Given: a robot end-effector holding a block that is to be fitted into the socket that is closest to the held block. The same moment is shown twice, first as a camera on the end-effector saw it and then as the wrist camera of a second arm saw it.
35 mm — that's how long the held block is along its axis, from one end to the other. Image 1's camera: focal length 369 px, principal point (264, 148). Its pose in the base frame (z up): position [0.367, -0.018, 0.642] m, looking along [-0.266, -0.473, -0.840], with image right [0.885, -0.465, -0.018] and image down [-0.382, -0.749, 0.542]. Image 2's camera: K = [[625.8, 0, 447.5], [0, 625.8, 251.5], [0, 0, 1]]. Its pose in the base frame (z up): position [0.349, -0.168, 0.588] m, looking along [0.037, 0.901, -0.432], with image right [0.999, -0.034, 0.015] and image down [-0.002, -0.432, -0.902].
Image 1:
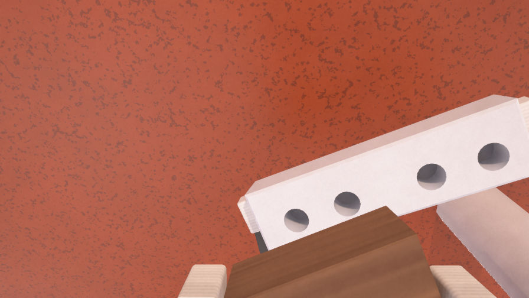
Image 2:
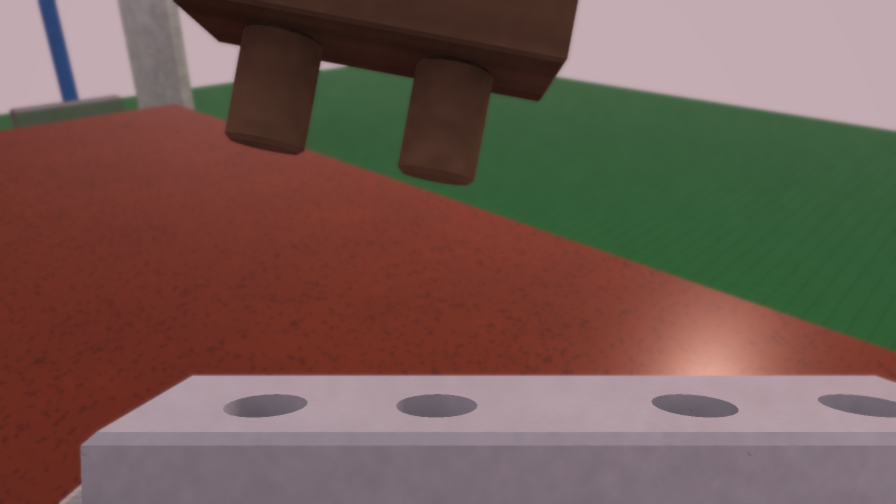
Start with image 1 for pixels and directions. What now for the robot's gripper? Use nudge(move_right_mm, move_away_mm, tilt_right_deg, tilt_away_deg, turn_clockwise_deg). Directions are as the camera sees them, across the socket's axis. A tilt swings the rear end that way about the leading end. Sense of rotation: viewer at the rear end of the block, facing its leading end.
nudge(0.1, 0.1, -8, 7, 0)
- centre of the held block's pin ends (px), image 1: (316, 247)
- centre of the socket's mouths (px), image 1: (321, 212)
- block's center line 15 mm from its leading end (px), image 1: (321, 269)
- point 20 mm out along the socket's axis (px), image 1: (317, 235)
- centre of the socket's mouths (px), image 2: (351, 405)
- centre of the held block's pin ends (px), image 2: (349, 163)
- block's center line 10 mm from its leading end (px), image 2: (365, 77)
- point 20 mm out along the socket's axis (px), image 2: (350, 233)
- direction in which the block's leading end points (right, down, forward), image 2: [-0.18, 0.98, 0.01]
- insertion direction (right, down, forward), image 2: [0.00, 1.00, 0.04]
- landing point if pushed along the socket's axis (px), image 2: (351, 404)
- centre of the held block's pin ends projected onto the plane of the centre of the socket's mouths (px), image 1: (321, 212)

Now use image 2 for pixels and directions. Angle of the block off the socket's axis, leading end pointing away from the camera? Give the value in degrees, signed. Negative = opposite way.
0
